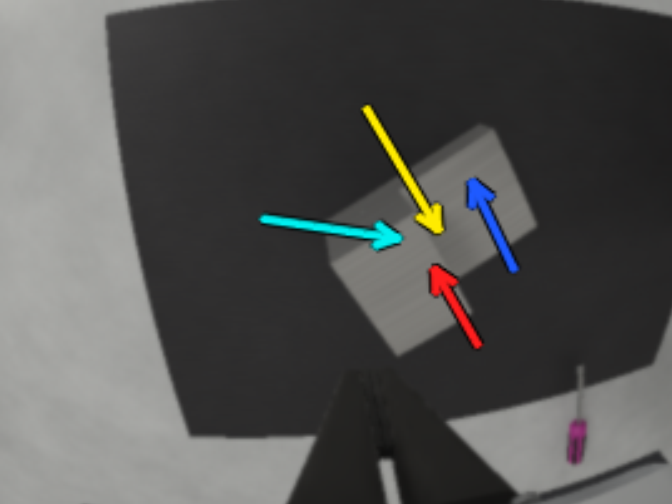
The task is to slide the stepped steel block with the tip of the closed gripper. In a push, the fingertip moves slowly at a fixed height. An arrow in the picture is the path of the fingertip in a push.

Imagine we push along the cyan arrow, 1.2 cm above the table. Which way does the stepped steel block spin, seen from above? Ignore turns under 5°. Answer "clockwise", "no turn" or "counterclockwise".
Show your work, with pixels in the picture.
The push goes from [263, 218] to [397, 238].
In the picture, it goes mostly right.
The center of mass is at [420, 245]. Projected to the push's height, it's at [417, 240].
The push's line passes through the center of mass.
Pushing right, through the center of mass, slides it with almost no turn.
Answer: no turn
